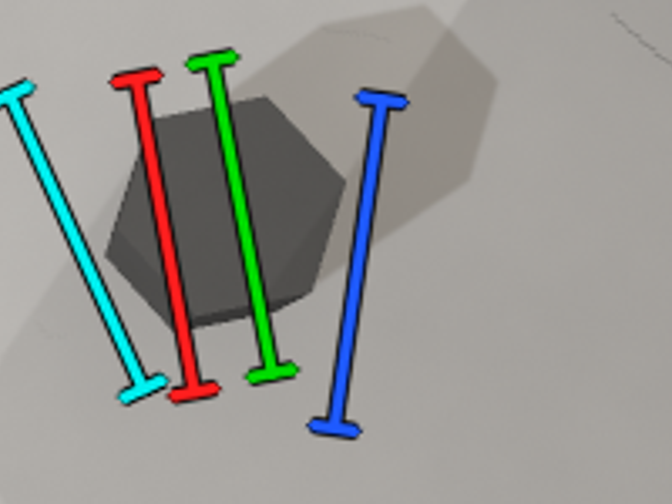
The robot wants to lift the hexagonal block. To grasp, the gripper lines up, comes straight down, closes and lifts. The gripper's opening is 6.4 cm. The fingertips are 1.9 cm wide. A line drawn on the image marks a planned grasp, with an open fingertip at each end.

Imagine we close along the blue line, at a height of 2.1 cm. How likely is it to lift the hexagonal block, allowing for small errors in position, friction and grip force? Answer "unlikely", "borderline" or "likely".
unlikely
